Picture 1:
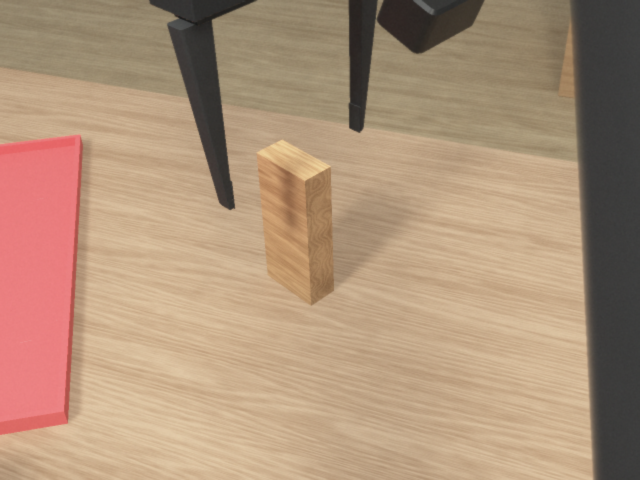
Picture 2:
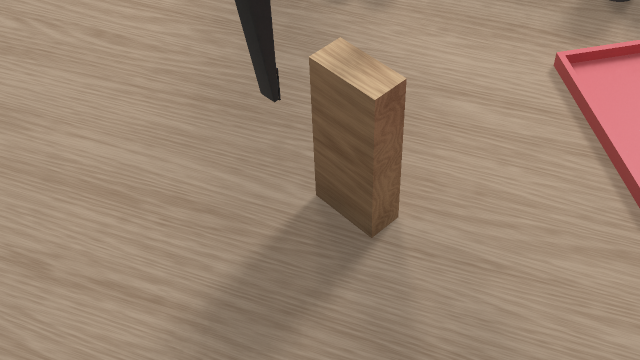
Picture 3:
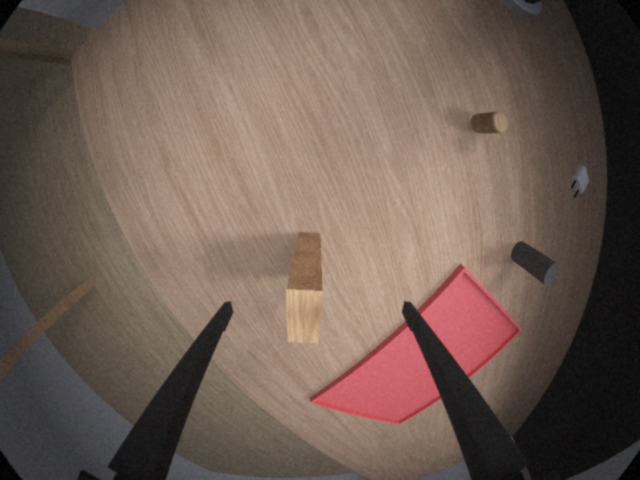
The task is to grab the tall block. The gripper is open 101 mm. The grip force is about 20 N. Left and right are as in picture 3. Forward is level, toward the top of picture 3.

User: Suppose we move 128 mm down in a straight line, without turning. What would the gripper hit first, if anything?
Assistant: The table
